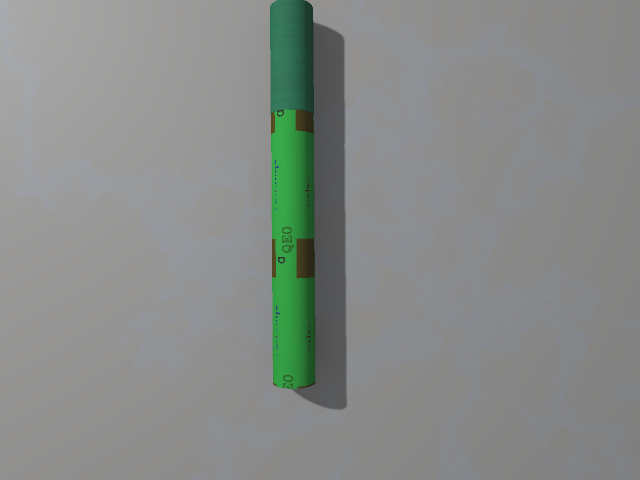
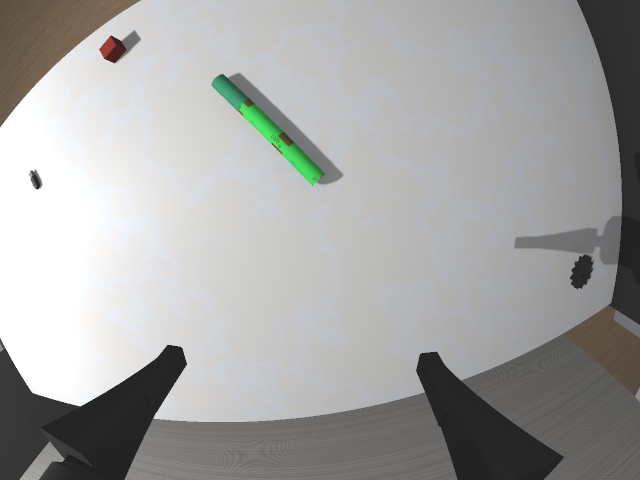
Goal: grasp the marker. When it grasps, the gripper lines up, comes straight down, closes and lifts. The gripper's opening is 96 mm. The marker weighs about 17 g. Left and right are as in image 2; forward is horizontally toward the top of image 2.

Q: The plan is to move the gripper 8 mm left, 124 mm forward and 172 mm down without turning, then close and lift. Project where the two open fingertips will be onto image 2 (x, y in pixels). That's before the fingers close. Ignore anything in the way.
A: (252, 119) and (355, 117)

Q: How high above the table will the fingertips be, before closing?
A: 3 mm

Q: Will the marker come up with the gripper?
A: No.

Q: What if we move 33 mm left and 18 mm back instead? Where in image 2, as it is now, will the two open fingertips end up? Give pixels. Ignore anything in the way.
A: (138, 374) and (333, 397)

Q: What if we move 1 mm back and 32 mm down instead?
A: (211, 321) and (398, 325)
